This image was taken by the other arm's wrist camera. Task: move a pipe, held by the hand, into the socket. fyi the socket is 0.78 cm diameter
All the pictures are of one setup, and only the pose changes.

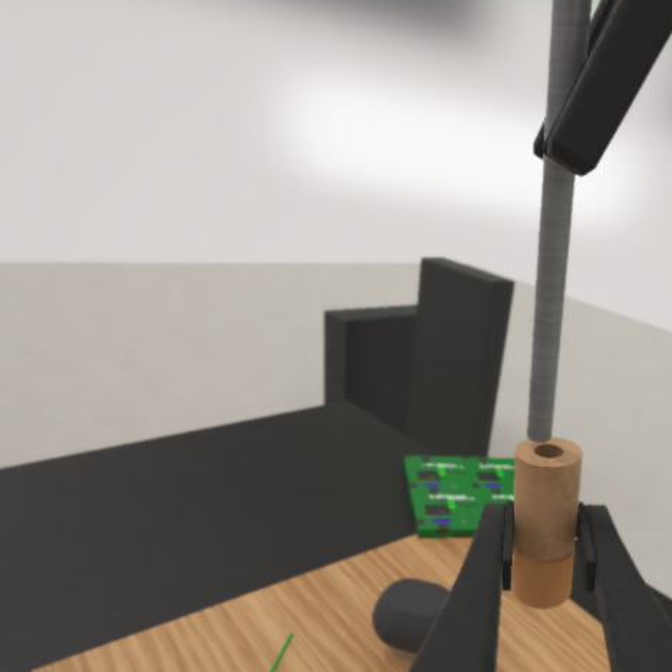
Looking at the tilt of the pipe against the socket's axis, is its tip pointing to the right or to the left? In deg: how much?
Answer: 2 deg left
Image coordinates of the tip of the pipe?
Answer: (539, 435)
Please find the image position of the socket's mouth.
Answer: (548, 451)

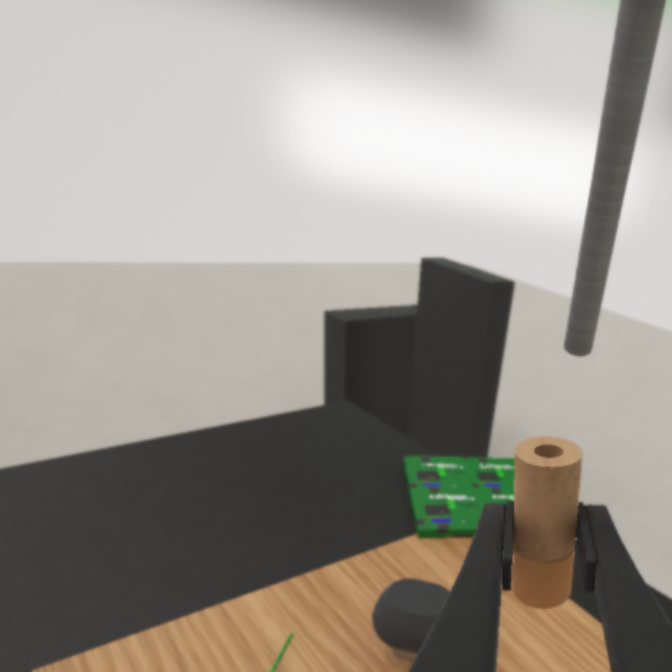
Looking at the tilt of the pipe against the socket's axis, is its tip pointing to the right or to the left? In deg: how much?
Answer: 5 deg left
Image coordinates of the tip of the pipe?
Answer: (578, 347)
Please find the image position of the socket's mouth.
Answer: (548, 451)

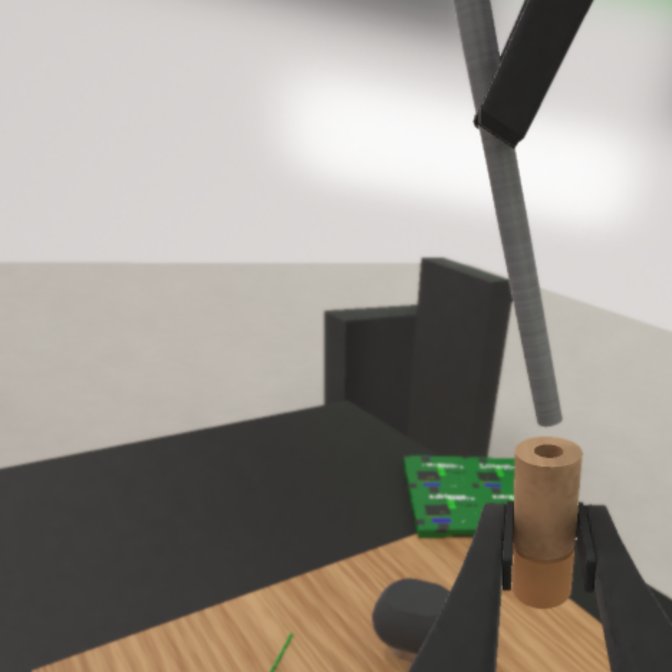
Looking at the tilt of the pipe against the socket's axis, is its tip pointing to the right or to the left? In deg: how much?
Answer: 12 deg right
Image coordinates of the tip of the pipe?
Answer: (550, 420)
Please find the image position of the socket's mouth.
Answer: (548, 451)

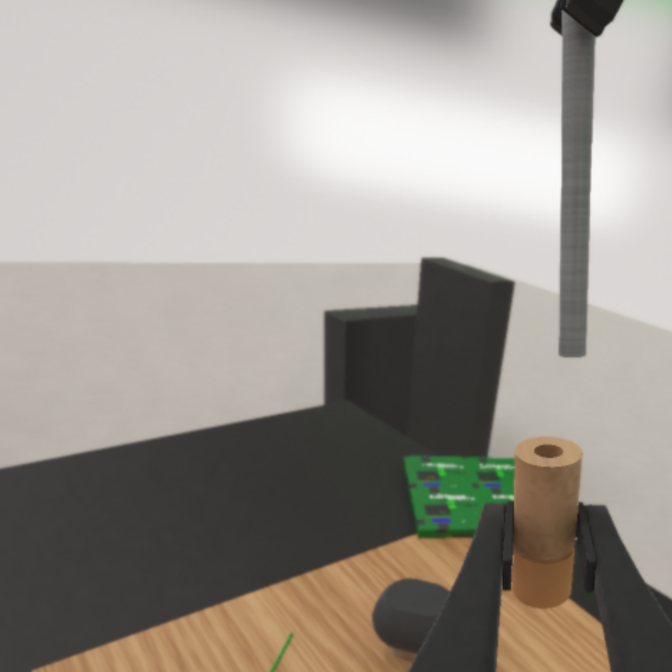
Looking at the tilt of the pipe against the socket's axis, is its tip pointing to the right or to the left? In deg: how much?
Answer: 3 deg right
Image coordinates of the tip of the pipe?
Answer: (572, 355)
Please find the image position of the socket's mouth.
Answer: (548, 451)

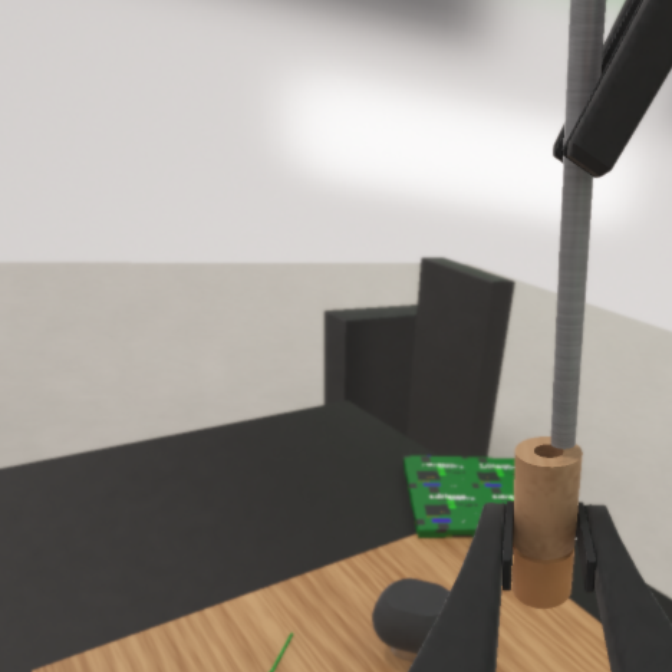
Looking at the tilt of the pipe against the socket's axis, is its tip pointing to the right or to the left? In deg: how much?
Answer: 0 deg
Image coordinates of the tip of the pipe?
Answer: (563, 443)
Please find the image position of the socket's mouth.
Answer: (548, 451)

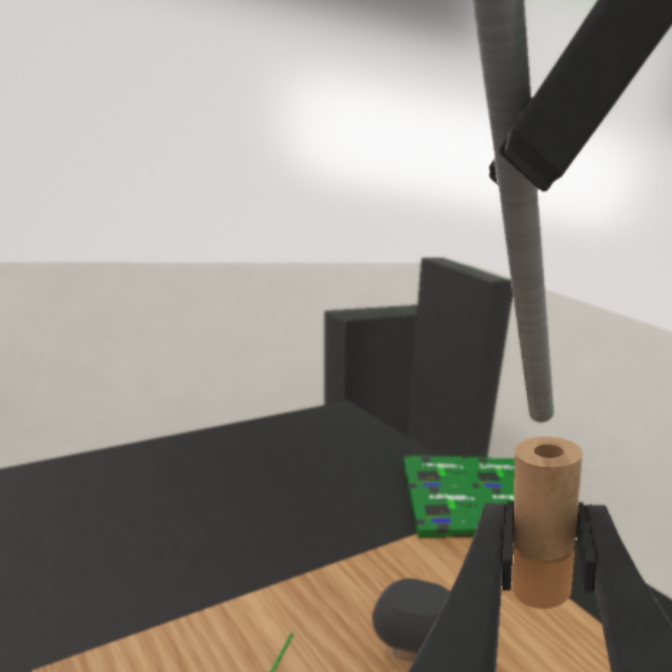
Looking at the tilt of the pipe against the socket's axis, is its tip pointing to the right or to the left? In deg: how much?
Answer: 5 deg right
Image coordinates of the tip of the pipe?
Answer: (541, 412)
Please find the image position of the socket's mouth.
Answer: (548, 451)
